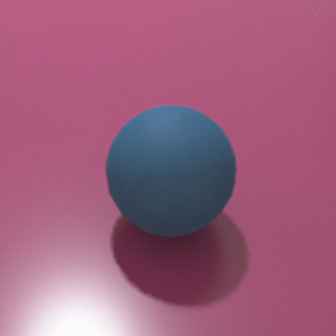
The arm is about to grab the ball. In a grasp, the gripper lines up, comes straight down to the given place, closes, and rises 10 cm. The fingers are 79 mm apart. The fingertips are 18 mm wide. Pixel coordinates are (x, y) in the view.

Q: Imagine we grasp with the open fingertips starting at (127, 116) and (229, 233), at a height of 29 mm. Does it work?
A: Yes.
